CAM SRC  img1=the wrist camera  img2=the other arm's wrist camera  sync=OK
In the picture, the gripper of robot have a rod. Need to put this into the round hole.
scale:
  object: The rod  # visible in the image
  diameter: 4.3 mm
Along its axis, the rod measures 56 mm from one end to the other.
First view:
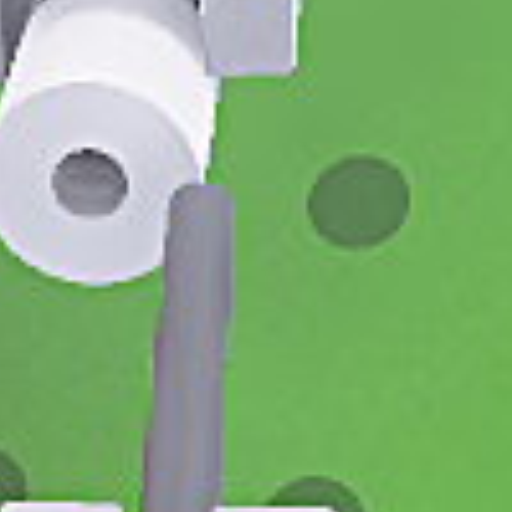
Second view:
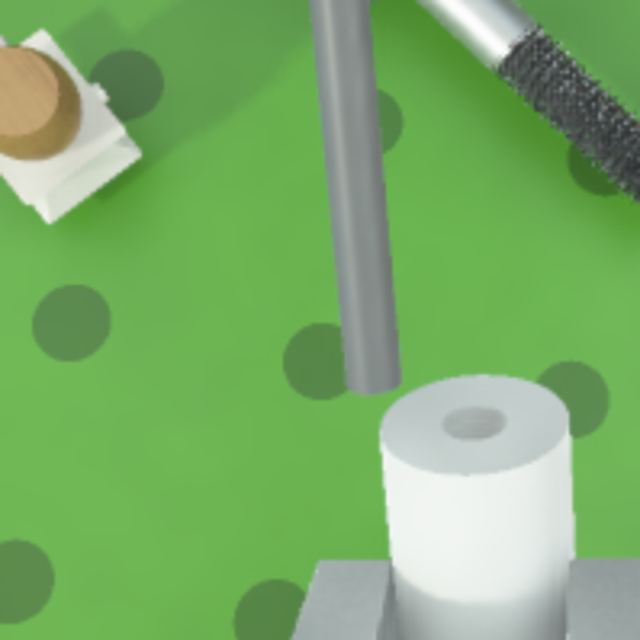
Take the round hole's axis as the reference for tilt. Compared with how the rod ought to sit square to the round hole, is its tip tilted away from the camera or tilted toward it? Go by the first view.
Toward it

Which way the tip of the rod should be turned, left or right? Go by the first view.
It should be turned to the right.

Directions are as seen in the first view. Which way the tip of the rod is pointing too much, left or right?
It points too much to the left.

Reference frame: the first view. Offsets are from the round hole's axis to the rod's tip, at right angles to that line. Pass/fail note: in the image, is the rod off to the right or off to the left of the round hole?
Off to the right

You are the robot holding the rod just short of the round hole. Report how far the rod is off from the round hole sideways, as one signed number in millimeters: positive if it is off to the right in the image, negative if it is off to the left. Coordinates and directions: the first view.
+7.4 mm

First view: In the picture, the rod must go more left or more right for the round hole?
More left

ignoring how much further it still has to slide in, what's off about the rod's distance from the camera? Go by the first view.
it's too close

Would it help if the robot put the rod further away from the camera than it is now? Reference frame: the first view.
Yes
